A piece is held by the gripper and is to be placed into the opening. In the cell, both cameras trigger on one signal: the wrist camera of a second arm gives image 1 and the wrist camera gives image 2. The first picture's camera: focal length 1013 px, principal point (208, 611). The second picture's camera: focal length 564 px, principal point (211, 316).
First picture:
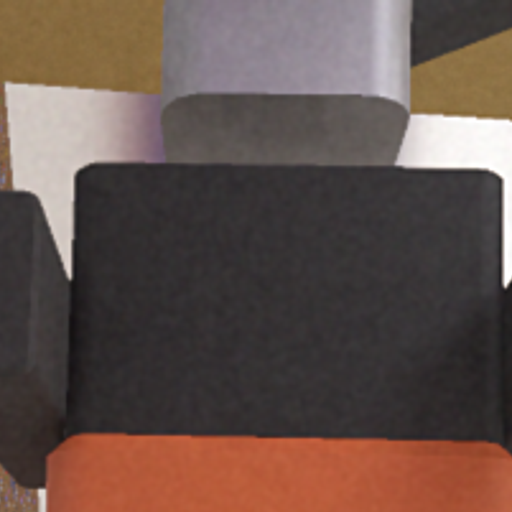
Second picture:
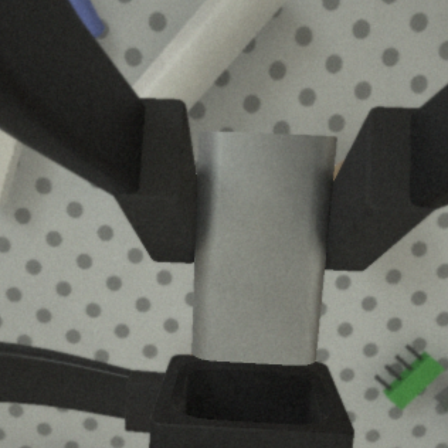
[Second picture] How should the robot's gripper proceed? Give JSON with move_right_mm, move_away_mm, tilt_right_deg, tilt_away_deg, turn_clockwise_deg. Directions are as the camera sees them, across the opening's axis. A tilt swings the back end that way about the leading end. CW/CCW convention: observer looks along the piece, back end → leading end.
{"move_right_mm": 0.0, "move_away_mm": 0.0, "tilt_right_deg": 0, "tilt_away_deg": 0, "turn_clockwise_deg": 0}
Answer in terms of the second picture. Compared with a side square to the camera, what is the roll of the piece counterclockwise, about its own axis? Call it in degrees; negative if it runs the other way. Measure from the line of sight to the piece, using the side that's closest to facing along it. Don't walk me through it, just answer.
+2
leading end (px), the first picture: (280, 160)
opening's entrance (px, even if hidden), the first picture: (278, 254)
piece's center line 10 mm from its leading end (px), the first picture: (282, 70)
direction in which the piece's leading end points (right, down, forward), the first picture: [-0.02, 1.00, -0.07]
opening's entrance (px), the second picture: (250, 387)
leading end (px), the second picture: (252, 342)
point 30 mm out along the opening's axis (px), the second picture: (258, 250)
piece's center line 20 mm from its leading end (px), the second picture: (258, 249)
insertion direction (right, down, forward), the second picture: [-0.04, 0.96, 0.27]
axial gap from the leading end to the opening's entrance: 10.4 mm
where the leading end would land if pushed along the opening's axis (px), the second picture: (250, 387)
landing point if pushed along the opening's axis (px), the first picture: (278, 254)
